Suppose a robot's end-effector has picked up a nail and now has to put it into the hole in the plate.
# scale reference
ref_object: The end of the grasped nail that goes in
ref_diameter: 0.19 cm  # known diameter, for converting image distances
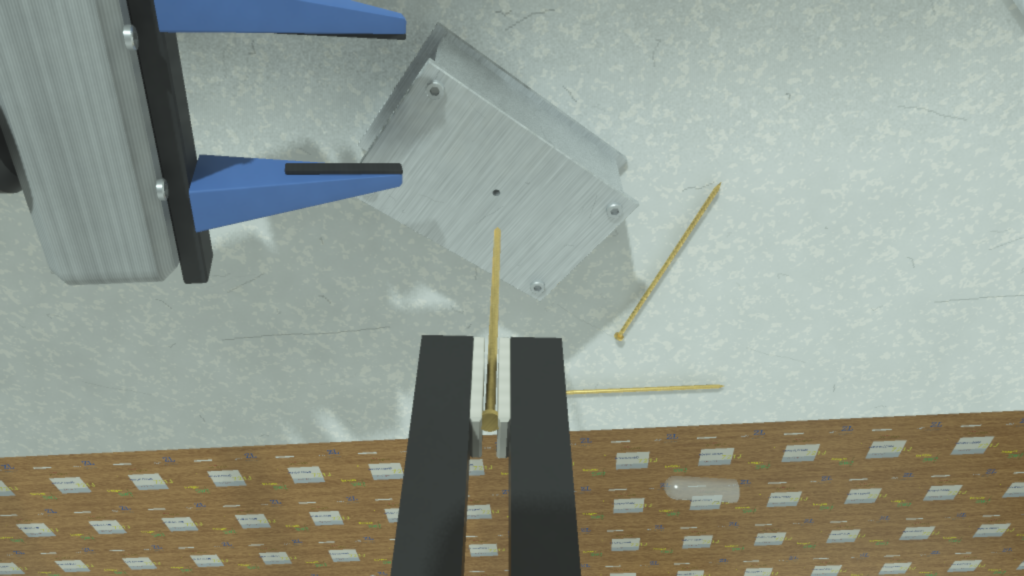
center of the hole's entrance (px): (496, 192)
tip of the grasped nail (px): (497, 227)
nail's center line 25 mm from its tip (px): (495, 269)
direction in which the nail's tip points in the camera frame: [0.00, -0.49, 0.87]
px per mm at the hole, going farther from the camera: 2.8
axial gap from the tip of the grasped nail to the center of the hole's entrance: 21 mm
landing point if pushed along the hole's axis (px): (498, 186)

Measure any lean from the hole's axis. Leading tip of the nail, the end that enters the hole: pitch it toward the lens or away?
Toward the lens

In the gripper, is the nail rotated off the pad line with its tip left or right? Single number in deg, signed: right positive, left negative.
1

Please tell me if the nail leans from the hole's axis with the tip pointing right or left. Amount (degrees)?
0°

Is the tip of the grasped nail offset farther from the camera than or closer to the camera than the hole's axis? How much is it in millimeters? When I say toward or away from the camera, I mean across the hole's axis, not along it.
2 mm closer

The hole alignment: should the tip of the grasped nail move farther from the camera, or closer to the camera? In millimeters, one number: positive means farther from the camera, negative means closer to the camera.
2
